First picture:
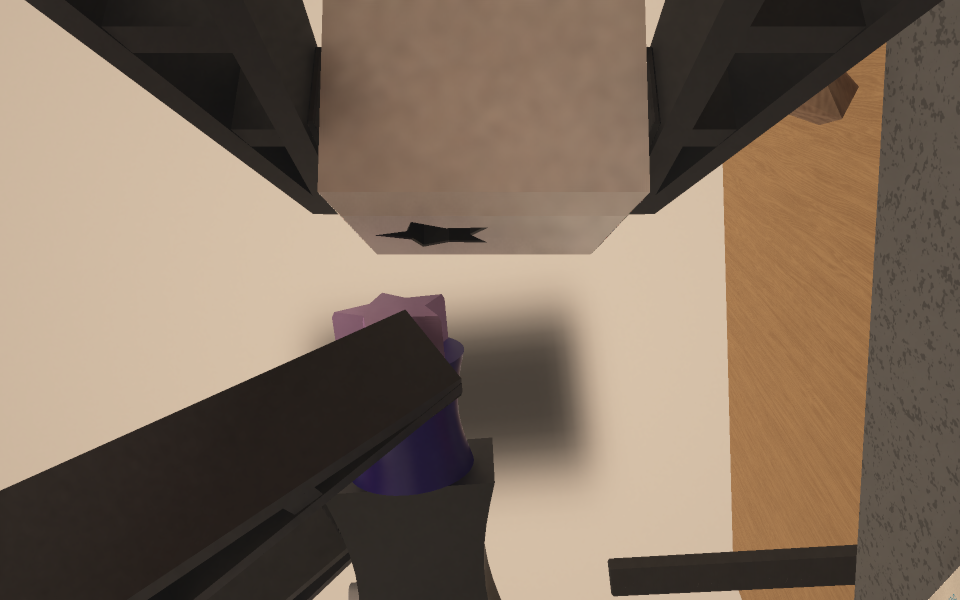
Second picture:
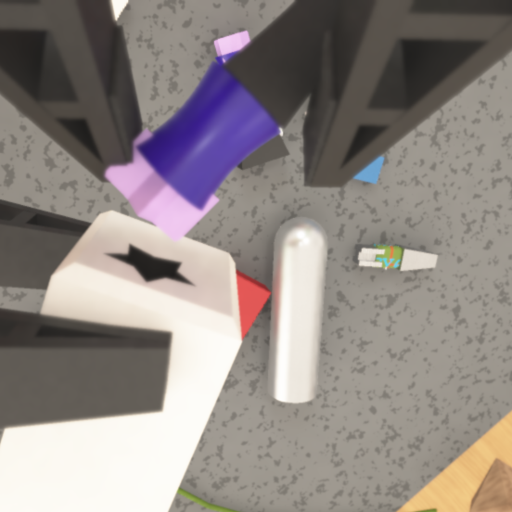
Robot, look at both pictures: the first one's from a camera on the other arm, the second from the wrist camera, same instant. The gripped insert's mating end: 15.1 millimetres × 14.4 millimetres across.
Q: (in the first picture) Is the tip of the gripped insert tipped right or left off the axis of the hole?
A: left
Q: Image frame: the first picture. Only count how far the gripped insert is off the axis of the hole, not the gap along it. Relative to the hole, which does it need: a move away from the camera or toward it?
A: away
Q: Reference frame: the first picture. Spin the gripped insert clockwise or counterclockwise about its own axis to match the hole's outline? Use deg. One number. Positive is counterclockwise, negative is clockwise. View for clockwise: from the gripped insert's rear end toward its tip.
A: 0
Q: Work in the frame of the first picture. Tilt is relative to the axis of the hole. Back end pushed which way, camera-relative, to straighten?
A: Toward the camera.
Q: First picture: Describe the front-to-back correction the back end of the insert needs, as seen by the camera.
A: Leaning toward the camera
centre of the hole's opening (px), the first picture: (437, 235)
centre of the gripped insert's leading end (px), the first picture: (392, 307)
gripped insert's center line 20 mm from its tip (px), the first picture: (409, 444)
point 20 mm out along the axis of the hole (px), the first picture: (436, 382)
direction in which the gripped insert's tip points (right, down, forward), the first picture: [-0.07, -0.95, -0.31]
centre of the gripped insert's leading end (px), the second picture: (141, 206)
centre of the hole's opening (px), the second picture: (152, 265)
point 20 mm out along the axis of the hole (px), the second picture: (191, 154)
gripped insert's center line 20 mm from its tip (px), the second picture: (232, 113)
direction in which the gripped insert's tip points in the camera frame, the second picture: [-0.71, 0.69, 0.16]
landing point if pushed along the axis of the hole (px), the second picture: (121, 265)
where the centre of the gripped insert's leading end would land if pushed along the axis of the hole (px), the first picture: (393, 228)
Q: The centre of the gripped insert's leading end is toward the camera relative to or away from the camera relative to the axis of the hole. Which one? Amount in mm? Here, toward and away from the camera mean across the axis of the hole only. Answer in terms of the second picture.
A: 5.2 mm toward
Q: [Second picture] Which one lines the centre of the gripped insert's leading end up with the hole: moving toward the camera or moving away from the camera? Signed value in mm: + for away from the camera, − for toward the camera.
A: 5.2
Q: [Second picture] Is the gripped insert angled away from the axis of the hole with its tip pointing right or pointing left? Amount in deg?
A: 24° left
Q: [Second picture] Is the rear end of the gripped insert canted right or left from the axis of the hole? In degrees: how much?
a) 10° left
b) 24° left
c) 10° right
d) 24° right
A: d
